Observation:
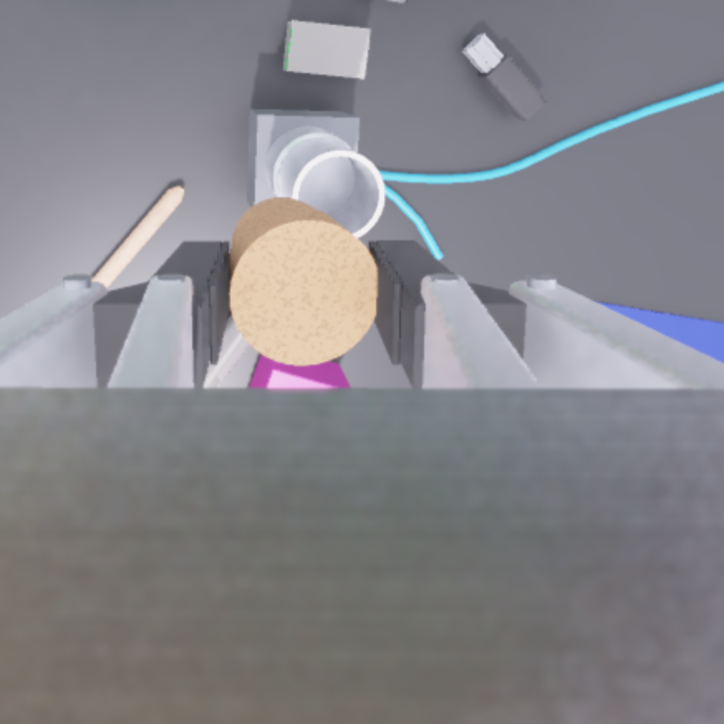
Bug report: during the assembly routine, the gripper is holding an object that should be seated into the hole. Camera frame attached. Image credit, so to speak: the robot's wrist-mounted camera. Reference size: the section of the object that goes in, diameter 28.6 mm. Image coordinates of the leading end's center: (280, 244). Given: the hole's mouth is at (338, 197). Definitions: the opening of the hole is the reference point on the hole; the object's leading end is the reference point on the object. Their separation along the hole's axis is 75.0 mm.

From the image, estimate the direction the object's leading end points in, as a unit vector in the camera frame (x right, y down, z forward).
[-0.10, -0.22, 0.97]

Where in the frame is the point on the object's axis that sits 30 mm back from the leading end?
(298, 280)

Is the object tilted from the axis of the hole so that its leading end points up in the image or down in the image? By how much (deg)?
0°

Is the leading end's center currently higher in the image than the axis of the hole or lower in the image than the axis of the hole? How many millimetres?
Higher, 3 mm

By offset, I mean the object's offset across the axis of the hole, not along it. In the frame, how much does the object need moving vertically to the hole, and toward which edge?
3 mm, toward the bottom edge

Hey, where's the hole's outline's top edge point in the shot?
(339, 156)

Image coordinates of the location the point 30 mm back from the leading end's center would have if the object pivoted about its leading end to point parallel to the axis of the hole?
(298, 280)

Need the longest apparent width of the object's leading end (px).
98 px

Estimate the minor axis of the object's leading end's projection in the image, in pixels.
93 px

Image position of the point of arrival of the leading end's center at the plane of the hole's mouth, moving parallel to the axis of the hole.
(253, 191)

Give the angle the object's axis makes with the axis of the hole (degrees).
0°
